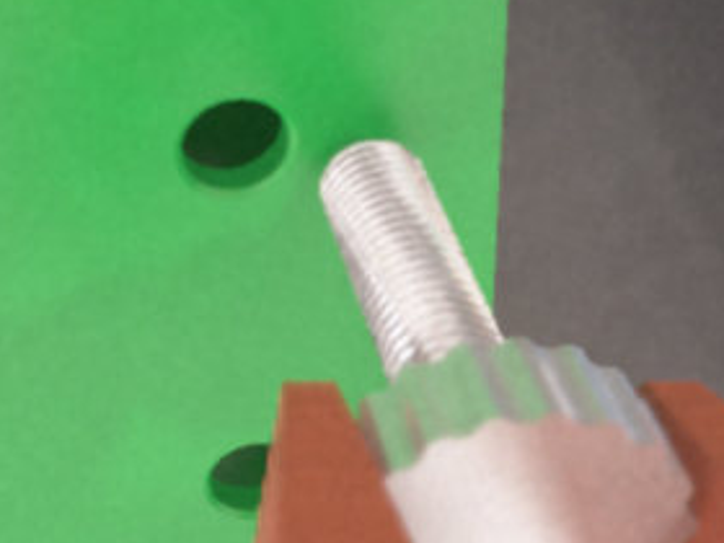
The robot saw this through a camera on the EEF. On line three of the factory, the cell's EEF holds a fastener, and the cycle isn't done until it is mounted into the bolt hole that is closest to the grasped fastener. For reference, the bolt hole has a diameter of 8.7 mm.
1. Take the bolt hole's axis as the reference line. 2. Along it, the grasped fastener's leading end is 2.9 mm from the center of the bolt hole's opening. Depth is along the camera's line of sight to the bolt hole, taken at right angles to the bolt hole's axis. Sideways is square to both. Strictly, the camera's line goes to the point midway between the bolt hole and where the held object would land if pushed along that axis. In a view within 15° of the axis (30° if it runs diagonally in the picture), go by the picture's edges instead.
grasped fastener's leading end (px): (370, 181)
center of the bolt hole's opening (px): (236, 149)
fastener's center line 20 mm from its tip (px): (433, 332)
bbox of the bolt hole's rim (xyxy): [181, 102, 291, 194]
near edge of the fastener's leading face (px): (356, 142)
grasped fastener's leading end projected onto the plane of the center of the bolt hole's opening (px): (361, 161)
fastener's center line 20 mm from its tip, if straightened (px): (442, 343)
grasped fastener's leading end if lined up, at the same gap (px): (242, 168)
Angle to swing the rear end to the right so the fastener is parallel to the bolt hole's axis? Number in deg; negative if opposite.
0.9
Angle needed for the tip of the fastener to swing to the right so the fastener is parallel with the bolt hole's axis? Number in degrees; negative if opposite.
-0.9
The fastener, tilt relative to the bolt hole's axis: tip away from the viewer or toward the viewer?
away
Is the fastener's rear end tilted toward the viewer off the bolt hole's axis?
yes
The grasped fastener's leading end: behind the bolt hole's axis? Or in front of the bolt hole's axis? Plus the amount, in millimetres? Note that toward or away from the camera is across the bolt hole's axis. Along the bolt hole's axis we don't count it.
behind, 5.4 mm
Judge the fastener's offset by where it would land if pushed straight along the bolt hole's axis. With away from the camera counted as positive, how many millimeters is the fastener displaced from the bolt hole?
5.4 mm
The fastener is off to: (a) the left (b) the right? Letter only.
b
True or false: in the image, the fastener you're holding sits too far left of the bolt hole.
False
